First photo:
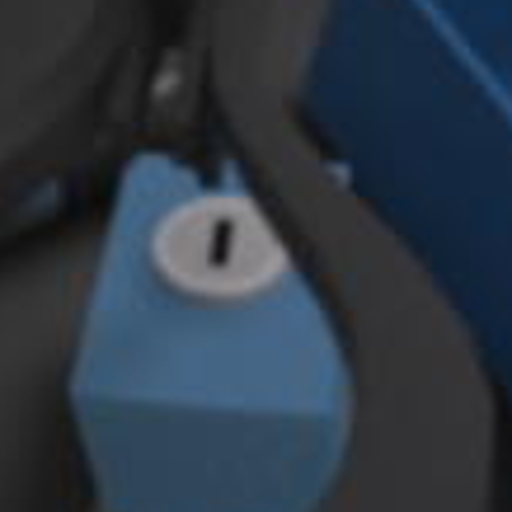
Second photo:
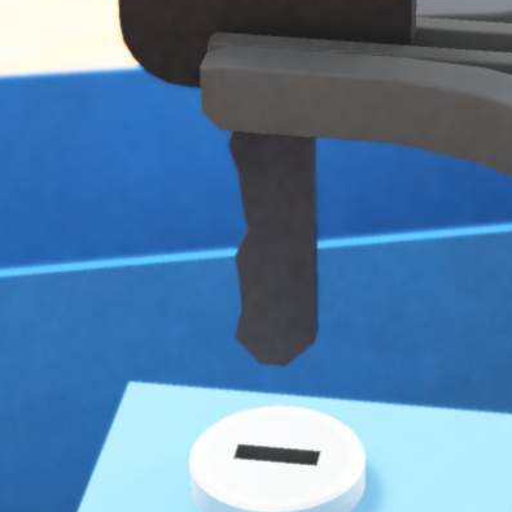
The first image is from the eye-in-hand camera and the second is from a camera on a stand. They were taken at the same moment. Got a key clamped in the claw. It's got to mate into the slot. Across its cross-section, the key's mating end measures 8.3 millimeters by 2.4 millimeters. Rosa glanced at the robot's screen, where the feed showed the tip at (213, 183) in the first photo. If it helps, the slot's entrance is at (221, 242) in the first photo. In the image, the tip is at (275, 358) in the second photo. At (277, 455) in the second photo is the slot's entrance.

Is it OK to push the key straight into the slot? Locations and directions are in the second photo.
Yes. It's lined up and straight, so slide it straight in.

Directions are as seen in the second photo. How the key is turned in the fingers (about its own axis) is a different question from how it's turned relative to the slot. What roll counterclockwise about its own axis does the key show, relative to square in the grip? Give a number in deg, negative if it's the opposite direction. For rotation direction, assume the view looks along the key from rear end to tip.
0

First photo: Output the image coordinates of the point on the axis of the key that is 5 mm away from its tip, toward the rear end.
(210, 155)

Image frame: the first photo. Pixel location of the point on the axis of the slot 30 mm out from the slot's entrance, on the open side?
(202, 76)

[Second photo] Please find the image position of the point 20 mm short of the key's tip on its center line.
(270, 182)

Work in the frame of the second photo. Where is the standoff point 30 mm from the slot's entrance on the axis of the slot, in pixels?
(271, 197)

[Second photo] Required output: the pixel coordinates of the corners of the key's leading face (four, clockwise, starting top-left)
(264, 350), (289, 352), (285, 366), (260, 364)

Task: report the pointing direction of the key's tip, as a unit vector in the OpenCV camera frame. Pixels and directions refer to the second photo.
[-0.01, 0.86, 0.52]

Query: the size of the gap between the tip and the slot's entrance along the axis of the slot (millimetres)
11.7

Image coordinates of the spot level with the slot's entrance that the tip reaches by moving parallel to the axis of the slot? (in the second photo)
(277, 455)

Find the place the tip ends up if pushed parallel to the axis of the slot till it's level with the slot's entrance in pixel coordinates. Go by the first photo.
(221, 242)
